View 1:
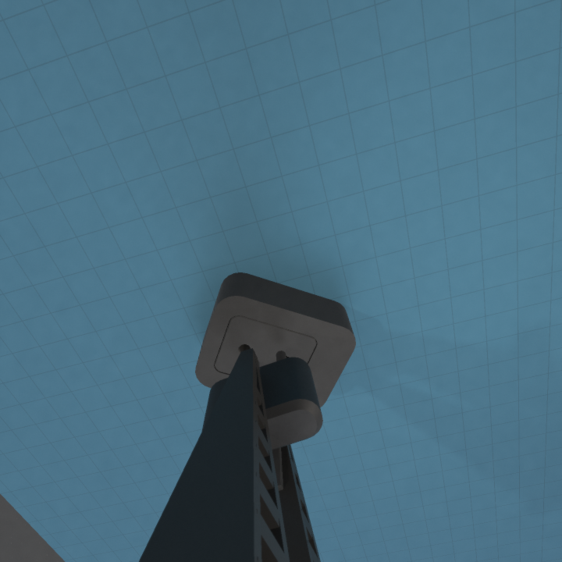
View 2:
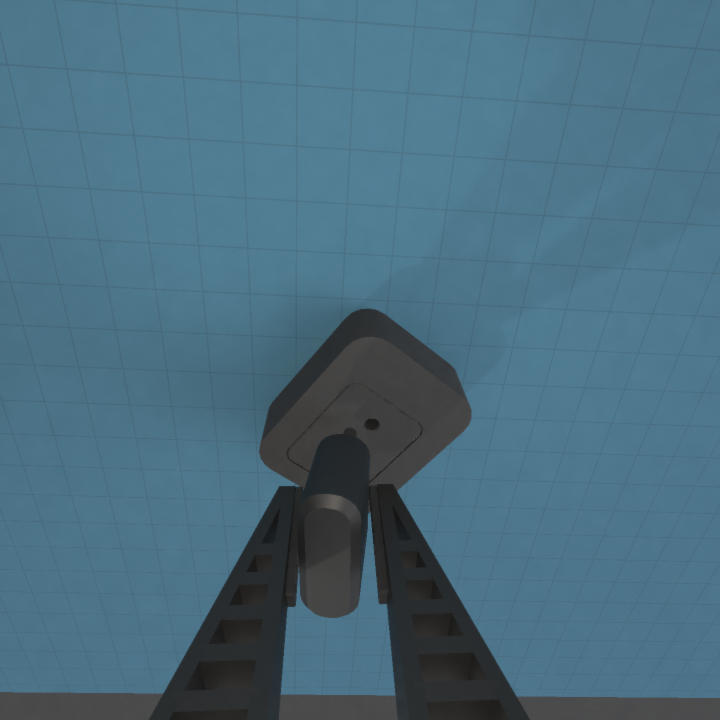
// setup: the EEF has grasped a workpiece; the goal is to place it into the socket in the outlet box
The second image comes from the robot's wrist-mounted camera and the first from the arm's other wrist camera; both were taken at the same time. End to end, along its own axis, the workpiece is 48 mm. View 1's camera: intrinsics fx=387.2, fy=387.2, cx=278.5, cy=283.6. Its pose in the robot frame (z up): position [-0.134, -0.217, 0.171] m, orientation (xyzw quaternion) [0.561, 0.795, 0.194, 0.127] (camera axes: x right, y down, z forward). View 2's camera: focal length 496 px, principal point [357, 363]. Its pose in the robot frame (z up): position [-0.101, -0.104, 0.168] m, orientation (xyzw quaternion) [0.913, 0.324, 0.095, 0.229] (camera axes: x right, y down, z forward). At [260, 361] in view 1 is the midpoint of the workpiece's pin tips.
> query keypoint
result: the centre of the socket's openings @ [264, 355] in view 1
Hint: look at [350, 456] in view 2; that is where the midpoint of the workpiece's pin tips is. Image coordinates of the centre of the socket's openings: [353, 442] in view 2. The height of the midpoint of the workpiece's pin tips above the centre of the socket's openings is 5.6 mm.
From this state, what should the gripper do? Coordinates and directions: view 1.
Swing the workpiece's rear end 9 degrees to the far side, pivoting on its tip. Twist it 39 degrees clockwise, as seen from its rear end. Move the workpiece 1.9 mm right and 0.7 mm to the far side. Then push it straight in.
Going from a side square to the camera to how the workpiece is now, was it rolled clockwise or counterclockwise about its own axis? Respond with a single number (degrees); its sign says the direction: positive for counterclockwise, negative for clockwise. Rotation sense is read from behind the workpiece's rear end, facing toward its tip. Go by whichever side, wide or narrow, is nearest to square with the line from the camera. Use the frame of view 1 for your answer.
19
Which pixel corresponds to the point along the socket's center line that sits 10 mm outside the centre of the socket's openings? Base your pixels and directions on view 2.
[354, 461]
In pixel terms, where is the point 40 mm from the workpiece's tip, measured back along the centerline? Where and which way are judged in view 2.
[332, 543]
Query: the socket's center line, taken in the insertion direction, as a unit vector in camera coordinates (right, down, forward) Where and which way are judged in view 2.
[-0.02, -0.48, 0.88]
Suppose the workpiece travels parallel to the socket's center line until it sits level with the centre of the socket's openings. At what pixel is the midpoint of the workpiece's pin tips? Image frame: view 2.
[349, 446]
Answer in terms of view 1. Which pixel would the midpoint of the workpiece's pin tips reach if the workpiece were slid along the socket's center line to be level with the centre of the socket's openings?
[260, 353]
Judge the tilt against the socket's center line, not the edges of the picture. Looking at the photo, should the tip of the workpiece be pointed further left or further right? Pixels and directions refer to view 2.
It should be pointed further left.
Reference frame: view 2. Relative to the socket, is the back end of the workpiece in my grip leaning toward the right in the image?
No
